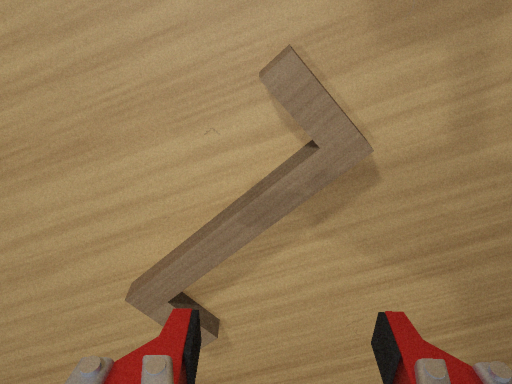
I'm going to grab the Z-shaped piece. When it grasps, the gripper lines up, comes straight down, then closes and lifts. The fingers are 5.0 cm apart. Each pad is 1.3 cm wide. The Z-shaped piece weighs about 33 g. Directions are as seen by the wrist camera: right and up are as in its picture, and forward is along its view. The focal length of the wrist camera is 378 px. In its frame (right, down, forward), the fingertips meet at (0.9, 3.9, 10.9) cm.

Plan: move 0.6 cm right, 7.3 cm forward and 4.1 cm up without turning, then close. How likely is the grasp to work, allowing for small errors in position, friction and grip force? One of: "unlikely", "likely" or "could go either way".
likely
